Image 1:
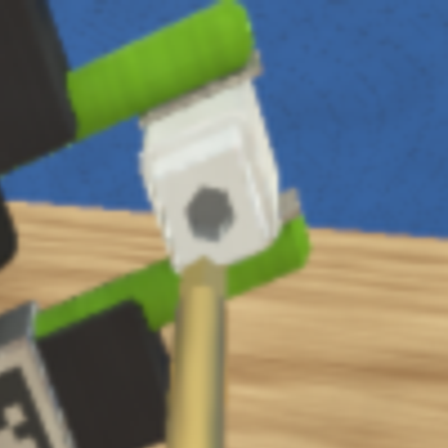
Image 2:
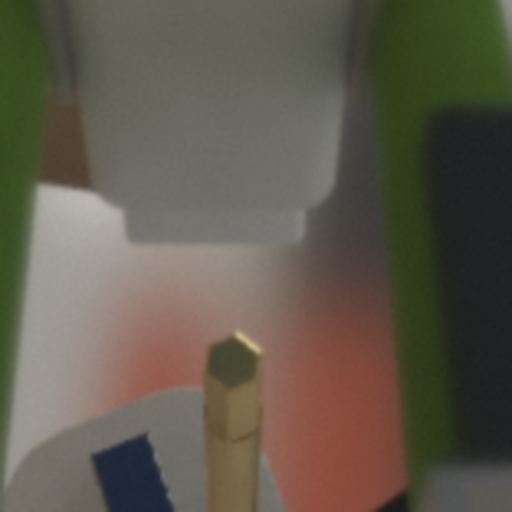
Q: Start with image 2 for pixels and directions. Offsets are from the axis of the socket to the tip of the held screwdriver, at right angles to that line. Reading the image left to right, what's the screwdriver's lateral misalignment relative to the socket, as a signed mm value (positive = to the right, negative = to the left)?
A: +1.2 mm
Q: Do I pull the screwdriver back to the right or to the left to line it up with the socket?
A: left
